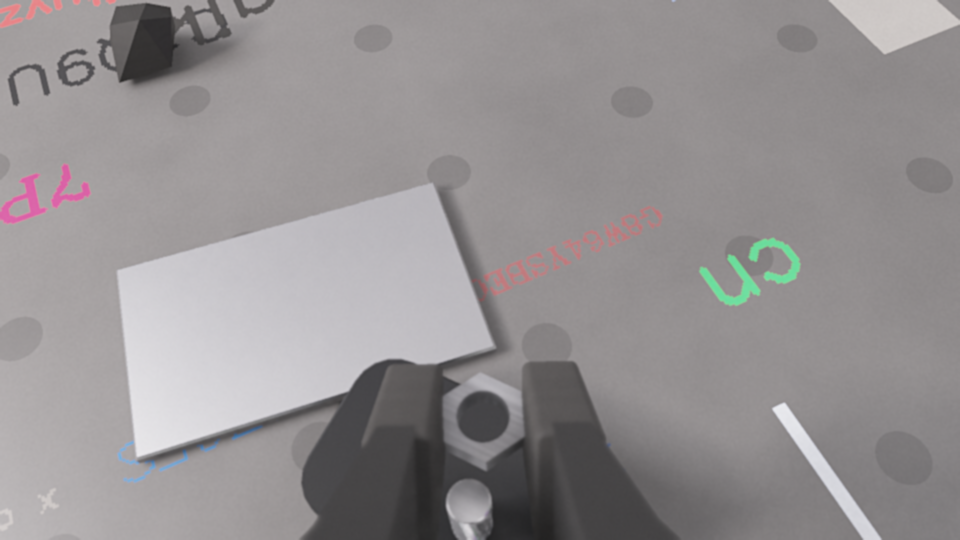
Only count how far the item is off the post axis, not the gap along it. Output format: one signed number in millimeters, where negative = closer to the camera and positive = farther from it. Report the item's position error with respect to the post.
10

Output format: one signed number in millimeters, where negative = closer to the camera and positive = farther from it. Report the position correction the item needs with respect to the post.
-10

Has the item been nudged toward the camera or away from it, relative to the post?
Away from it

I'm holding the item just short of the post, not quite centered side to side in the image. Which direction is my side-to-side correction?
Leftward.

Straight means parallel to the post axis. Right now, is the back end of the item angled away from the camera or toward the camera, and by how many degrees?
Toward the camera, 3.7 degrees

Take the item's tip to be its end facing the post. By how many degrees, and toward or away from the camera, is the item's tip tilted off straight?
3.7 degrees, away from the camera.
